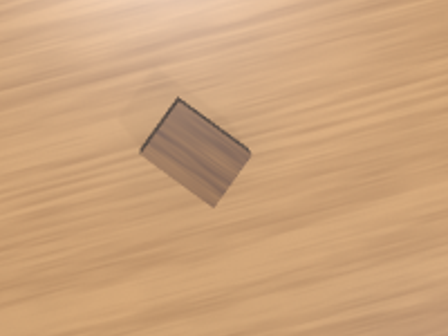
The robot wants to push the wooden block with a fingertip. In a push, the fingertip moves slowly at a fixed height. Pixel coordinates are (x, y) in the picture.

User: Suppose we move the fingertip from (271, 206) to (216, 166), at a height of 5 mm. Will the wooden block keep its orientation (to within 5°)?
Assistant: Yes.
